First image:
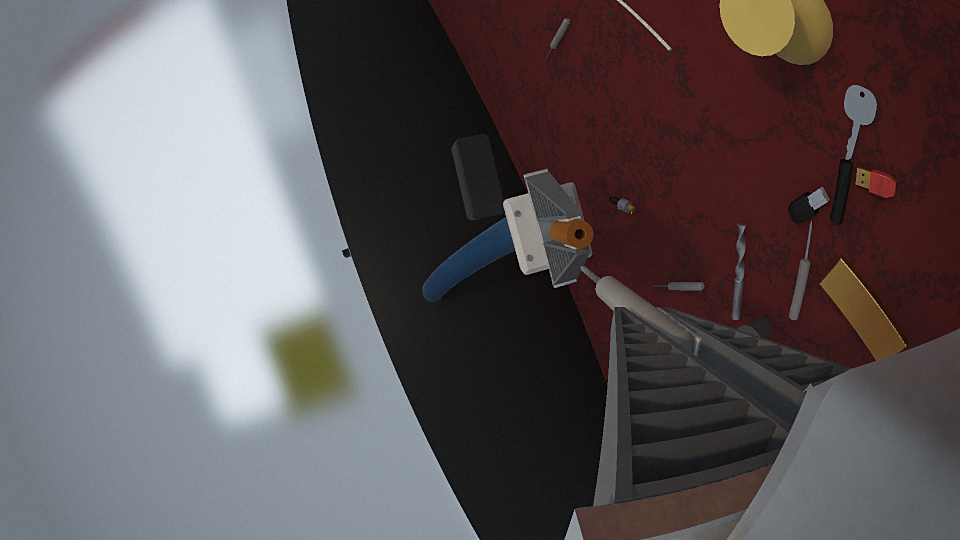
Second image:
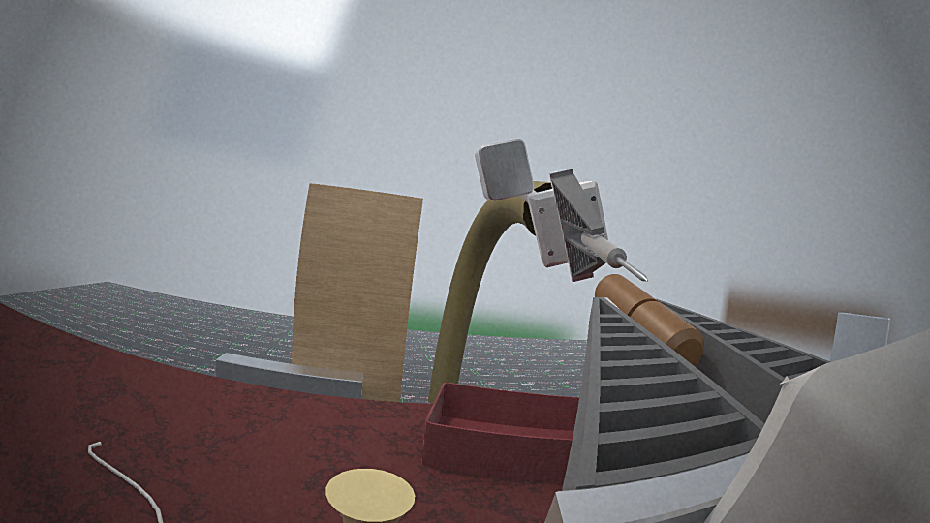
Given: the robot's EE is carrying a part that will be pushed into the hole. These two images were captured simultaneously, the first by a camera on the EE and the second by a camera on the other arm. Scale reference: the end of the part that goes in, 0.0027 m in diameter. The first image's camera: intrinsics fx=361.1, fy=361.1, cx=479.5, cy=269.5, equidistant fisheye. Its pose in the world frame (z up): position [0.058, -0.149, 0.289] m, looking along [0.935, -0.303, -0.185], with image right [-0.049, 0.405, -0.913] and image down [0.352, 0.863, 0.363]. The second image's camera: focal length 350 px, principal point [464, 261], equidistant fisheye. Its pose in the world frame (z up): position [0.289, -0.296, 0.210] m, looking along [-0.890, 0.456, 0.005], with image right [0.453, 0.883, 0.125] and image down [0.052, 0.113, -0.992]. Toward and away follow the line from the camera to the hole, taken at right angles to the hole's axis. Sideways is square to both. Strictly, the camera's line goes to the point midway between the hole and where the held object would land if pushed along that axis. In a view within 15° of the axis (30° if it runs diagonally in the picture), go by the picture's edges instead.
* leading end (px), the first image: [580, 266]
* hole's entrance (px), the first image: [580, 234]
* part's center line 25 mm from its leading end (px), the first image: [597, 279]
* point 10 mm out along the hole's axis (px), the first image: [585, 235]
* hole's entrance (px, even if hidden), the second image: [612, 292]
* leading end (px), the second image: [647, 280]
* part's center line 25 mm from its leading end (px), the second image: [625, 264]
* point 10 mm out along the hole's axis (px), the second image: [602, 284]
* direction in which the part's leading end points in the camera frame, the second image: [-0.10, 0.23, -0.97]
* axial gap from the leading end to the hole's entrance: 2.4 mm
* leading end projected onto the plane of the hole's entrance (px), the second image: [650, 282]
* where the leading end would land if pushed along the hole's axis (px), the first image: [579, 266]
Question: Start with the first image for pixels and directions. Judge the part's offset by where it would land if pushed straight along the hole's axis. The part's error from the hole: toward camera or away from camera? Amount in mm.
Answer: Away from camera, 4.8 mm.
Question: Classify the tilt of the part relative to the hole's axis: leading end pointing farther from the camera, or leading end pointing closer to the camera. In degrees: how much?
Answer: 3° closer
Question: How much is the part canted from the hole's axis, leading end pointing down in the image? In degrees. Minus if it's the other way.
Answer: -5
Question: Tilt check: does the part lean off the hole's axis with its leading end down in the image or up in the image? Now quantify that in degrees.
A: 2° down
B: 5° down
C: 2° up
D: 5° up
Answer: D
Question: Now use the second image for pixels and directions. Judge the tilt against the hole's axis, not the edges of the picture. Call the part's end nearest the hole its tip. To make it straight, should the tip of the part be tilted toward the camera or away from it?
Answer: The tip should be tilted 5° away from the camera.
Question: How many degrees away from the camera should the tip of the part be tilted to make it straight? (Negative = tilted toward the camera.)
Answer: 5°
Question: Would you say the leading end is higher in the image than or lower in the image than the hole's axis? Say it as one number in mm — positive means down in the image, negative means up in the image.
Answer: -10.9
